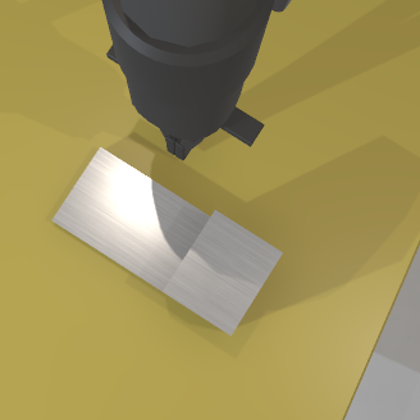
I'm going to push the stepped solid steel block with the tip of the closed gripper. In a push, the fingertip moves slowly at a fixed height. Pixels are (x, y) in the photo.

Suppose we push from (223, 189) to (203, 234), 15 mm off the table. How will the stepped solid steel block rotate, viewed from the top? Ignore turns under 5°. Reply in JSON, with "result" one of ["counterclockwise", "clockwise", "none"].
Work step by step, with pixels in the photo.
In the photo, it goes mostly down.
The center of mass is at (193, 257).
The push's line passes through the center of mass.
Pushing down, through the center of mass, slides it with almost no turn.
Answer: {"result": "none"}
